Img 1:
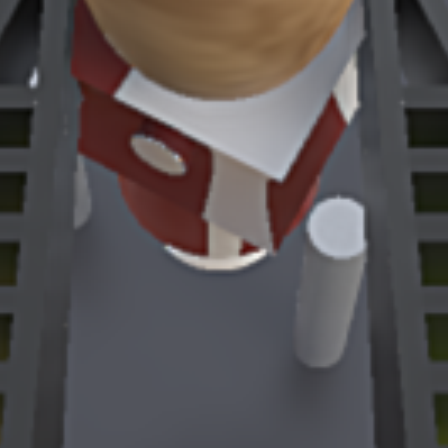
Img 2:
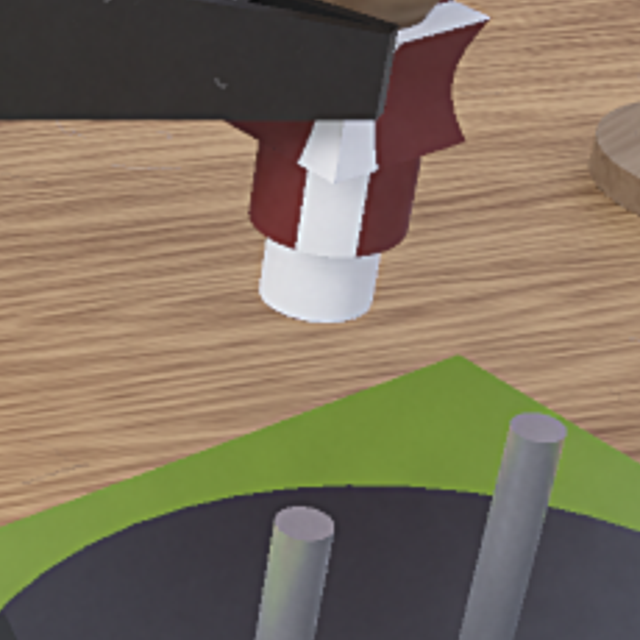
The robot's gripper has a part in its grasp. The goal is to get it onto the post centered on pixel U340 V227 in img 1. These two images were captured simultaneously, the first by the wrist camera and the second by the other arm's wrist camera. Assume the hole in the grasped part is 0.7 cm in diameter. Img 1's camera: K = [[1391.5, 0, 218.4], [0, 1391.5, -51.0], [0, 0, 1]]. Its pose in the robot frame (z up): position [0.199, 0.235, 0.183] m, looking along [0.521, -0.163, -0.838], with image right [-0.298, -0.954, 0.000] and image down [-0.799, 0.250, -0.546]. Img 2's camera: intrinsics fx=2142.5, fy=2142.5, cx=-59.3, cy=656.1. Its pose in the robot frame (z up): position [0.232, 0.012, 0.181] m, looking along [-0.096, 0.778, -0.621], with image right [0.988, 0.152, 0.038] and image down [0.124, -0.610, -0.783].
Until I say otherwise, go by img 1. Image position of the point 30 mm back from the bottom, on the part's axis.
(219, 34)
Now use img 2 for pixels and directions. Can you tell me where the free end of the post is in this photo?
(304, 523)
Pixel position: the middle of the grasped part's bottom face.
(315, 296)
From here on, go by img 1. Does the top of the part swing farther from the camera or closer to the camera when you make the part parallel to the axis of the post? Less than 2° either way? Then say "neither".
neither
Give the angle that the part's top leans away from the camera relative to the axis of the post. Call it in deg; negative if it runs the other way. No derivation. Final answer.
0.0
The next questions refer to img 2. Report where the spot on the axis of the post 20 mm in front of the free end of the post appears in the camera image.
(332, 363)
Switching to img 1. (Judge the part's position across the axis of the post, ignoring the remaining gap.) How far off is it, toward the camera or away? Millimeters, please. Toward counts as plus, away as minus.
+7 mm
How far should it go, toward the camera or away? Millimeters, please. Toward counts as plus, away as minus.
-7 mm
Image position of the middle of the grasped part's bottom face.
(219, 204)
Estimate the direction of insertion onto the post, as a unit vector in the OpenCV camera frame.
[0.00, 0.55, 0.84]
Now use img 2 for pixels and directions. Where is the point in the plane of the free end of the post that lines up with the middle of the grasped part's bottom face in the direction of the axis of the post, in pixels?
(289, 454)
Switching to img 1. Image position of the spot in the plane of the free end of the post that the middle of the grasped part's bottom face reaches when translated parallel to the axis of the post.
(219, 284)
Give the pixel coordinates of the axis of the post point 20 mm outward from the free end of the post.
(356, 142)
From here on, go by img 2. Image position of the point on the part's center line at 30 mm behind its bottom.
(359, 27)
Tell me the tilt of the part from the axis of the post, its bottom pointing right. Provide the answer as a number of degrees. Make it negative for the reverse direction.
0.0
